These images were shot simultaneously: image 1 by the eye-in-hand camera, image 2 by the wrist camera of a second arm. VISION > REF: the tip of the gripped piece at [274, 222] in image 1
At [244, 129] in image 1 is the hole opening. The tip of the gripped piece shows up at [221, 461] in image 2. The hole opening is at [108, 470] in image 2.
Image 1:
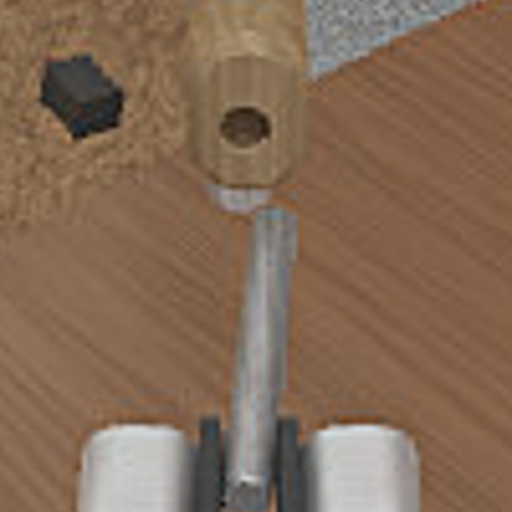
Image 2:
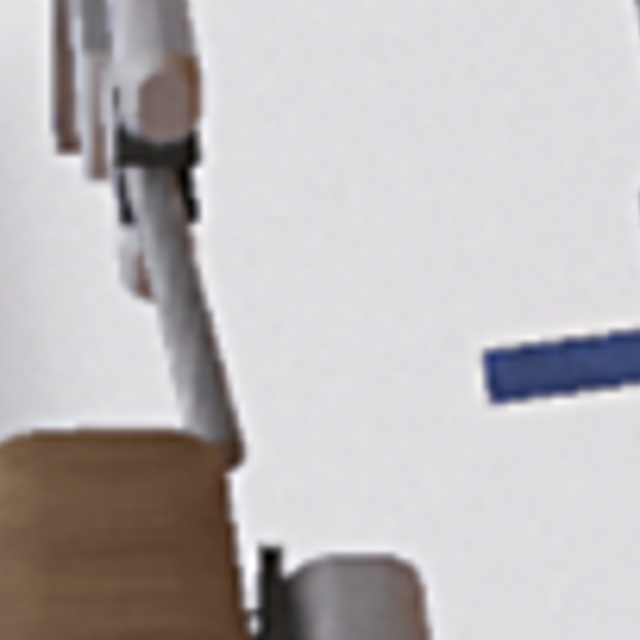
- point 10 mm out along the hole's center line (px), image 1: [244, 171]
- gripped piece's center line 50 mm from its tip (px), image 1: [249, 461]
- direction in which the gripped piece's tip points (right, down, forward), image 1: [0.06, -0.59, 0.81]
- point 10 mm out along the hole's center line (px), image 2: [103, 406]
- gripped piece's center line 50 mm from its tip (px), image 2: [149, 175]
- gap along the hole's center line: 5.4 mm
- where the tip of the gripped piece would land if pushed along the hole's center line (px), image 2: [226, 496]
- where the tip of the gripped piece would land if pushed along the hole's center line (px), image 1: [273, 199]
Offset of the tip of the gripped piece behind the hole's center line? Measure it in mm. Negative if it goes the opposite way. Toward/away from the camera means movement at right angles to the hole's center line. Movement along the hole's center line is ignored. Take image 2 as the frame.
5.3
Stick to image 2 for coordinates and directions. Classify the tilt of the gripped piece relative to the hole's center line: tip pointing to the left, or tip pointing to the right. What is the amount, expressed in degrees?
right, 4°
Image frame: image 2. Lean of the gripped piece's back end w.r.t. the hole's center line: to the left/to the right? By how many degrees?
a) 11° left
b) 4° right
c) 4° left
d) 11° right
c
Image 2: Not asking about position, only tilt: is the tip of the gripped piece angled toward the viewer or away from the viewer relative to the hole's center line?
away
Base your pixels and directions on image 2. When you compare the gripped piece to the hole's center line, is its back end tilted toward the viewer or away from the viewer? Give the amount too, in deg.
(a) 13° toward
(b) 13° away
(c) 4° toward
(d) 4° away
c
